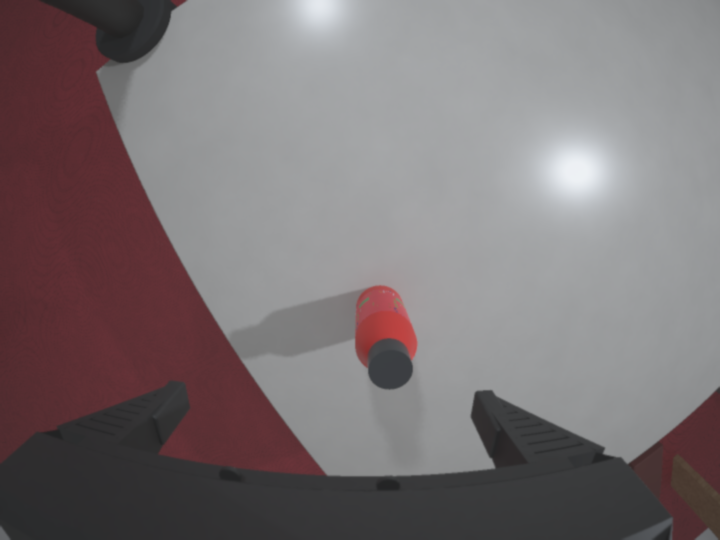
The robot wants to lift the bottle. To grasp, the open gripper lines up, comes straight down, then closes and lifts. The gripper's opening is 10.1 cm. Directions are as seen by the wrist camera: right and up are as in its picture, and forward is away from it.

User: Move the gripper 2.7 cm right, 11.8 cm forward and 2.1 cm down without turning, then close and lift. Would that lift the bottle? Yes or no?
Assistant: Yes
